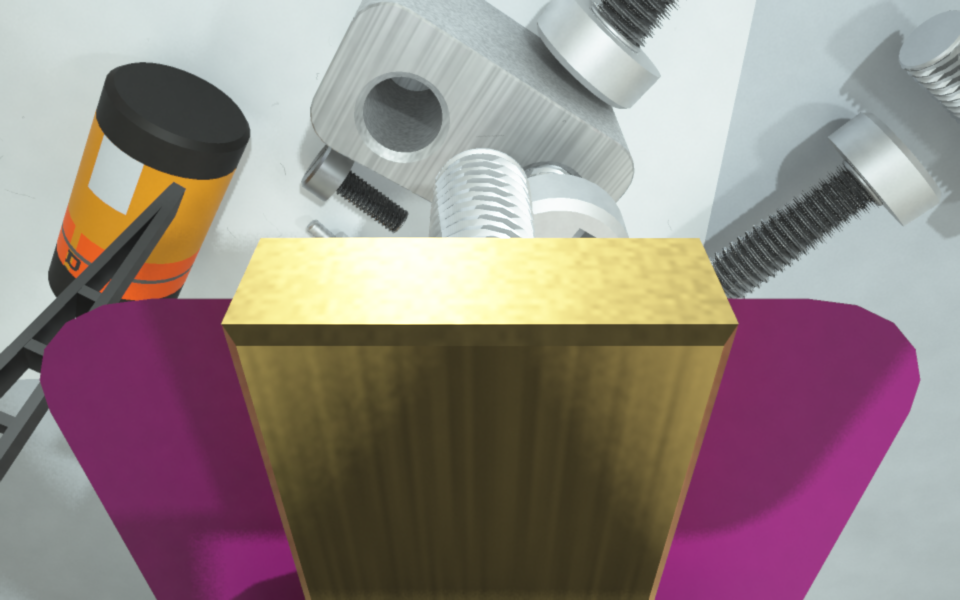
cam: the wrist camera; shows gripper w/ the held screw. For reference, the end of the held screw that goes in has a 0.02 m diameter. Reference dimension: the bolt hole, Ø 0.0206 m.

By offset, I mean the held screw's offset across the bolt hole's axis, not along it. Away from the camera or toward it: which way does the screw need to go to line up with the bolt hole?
away

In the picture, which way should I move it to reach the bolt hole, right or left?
left

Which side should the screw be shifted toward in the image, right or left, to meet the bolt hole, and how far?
Left, 20 mm
